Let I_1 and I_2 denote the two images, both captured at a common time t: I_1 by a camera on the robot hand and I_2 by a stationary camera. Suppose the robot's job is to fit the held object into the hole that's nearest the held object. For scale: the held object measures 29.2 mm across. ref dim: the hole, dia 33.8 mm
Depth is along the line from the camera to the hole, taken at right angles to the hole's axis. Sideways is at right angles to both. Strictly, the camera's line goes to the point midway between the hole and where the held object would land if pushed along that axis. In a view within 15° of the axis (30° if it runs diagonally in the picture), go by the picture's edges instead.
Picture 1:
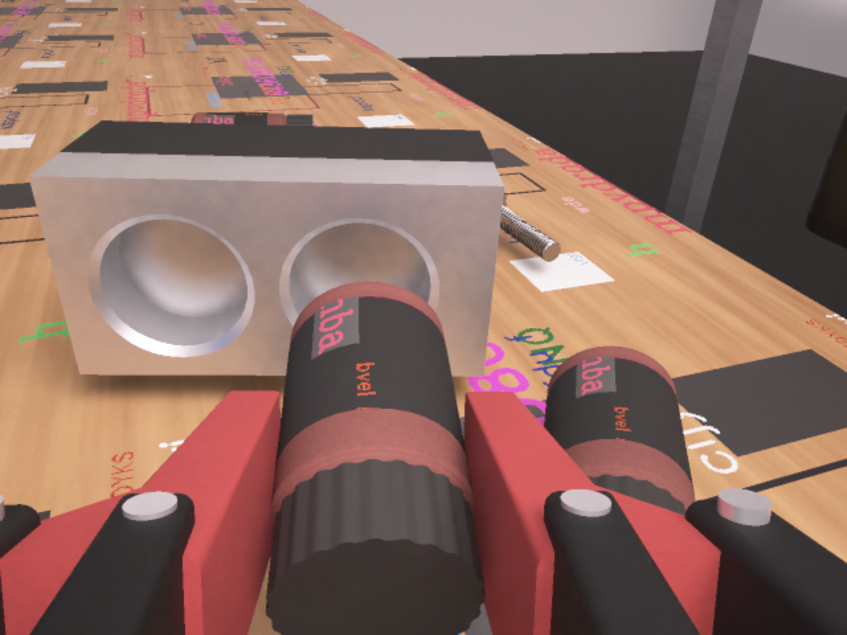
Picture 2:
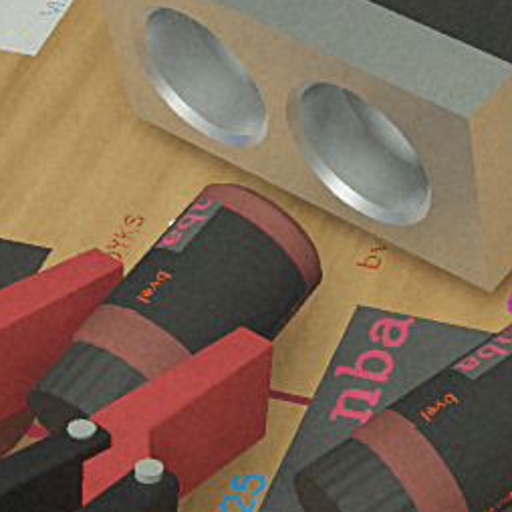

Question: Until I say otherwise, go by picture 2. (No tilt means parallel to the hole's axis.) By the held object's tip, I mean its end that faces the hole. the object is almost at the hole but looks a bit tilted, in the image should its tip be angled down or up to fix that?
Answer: its tip should be angled down.
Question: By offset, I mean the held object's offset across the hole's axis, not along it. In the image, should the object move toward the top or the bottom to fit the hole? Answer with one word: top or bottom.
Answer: bottom
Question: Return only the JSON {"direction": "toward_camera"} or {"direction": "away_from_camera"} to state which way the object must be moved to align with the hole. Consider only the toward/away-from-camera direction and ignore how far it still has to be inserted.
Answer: {"direction": "away_from_camera"}
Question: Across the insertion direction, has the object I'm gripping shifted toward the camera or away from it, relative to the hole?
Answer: It has shifted toward the camera.
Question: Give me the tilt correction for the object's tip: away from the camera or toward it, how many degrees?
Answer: Away from the camera, 3°
